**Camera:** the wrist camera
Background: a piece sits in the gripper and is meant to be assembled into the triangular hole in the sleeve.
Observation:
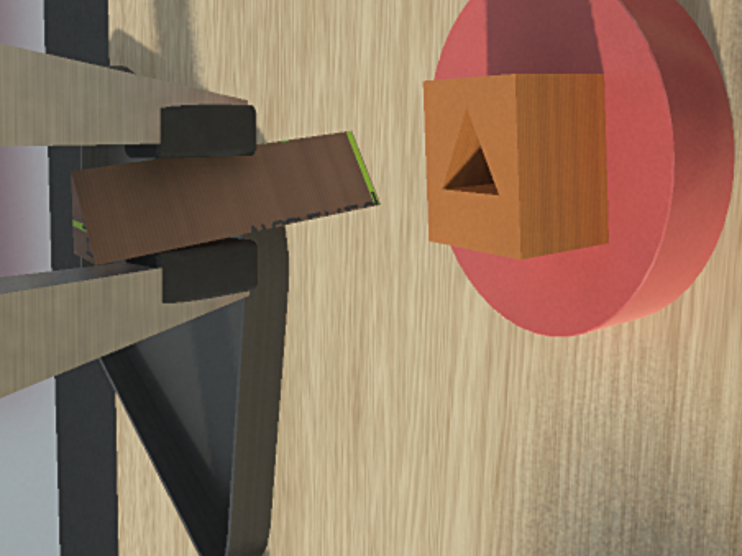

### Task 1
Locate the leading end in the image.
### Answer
(357, 178)
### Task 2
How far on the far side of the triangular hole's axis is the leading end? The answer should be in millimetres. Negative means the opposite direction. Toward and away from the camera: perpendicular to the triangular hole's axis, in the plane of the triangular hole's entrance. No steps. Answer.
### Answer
6.6
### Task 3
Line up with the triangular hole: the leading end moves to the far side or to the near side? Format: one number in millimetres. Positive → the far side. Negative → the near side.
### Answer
-6.6
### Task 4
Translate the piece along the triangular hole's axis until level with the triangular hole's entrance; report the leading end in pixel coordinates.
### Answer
(447, 170)
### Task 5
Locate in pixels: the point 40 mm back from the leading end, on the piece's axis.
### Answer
(91, 227)
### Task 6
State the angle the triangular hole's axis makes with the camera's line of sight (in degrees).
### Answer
54.7°
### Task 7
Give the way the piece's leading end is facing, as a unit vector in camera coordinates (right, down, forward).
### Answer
[0.77, -0.13, 0.62]
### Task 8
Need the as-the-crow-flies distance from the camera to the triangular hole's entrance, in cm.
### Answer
14.3 cm
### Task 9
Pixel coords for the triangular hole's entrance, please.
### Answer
(468, 164)
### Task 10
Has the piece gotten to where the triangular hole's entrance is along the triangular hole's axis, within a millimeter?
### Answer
no
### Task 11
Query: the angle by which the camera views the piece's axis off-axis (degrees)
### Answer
63.3°
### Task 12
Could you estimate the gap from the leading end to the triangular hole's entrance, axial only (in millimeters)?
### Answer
17.9 mm
